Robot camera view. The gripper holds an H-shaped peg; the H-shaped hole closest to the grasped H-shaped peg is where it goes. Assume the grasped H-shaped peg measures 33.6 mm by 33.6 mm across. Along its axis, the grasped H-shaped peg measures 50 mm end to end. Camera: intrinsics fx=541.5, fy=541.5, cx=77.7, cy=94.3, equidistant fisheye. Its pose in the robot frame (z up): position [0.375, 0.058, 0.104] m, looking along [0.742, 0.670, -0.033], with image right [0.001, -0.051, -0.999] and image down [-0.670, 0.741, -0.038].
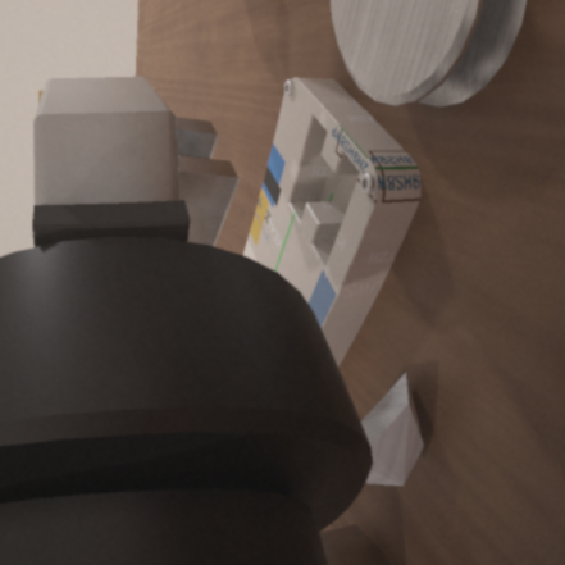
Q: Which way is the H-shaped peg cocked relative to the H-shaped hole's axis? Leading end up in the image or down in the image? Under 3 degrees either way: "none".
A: Down
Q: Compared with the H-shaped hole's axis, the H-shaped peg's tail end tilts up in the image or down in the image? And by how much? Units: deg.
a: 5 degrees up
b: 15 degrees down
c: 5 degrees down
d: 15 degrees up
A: a
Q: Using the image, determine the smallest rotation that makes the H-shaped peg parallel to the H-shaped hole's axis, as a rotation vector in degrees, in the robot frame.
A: [-6, -2, 0]
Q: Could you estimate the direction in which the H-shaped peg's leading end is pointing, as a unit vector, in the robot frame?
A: [-0.03, 0.11, -0.99]
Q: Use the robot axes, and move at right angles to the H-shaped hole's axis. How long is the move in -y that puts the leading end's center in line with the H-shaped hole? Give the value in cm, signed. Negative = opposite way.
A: +0.02
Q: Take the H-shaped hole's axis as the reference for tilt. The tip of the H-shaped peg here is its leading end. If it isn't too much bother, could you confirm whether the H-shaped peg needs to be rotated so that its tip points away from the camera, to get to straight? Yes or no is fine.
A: No
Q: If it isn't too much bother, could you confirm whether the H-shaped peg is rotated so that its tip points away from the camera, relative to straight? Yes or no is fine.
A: Yes
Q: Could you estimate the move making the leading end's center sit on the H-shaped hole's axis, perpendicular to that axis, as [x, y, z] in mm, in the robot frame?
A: [0.7, -0.2, 0.0]
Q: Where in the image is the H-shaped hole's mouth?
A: (319,189)
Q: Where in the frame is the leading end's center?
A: (212,192)
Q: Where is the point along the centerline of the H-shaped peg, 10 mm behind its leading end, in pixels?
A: (182,189)
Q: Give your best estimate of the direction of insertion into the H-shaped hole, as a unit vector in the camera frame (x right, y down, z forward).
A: [1.00, 0.04, 0.03]
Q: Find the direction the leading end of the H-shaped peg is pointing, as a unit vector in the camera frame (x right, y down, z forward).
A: [0.99, 0.14, 0.08]
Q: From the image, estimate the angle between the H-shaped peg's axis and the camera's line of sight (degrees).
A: 70
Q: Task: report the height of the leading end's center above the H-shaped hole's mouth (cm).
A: 3.87
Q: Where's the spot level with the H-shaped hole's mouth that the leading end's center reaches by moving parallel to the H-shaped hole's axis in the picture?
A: (319,191)
